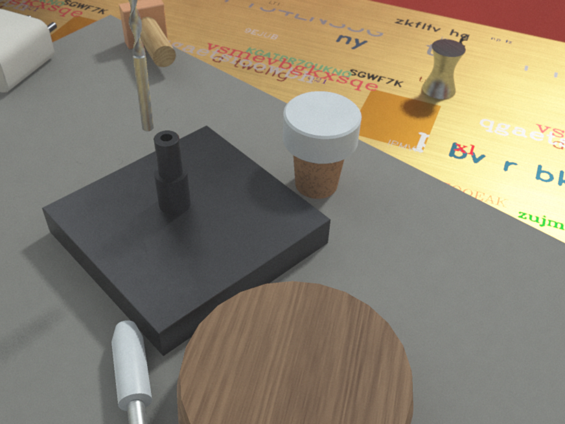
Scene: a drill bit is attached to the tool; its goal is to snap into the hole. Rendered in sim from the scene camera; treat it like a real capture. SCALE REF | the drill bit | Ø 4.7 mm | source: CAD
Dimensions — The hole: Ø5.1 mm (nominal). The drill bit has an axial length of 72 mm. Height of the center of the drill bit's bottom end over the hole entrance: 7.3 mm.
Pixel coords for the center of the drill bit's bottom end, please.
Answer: (148, 128)
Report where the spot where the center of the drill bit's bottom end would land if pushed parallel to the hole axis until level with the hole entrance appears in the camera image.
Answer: (150, 143)
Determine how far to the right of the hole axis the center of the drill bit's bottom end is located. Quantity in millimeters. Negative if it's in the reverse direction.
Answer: -6.8
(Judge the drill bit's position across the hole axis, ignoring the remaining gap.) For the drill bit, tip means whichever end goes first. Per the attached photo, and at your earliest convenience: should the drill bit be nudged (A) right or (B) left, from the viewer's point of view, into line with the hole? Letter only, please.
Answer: A
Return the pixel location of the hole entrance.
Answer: (166, 137)
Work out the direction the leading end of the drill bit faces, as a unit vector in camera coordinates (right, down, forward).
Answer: [-0.04, 0.75, 0.66]
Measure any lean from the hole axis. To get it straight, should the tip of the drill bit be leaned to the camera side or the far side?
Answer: Lean it 5° to the far side.
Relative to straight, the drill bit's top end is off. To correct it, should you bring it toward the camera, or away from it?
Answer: toward
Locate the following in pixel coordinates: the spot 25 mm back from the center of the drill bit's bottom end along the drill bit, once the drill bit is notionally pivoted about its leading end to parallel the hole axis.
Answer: (139, 75)
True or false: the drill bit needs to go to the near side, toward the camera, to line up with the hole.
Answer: False
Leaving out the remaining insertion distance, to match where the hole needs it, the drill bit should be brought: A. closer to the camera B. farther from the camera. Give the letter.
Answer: B
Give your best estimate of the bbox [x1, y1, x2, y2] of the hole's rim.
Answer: [160, 133, 172, 141]
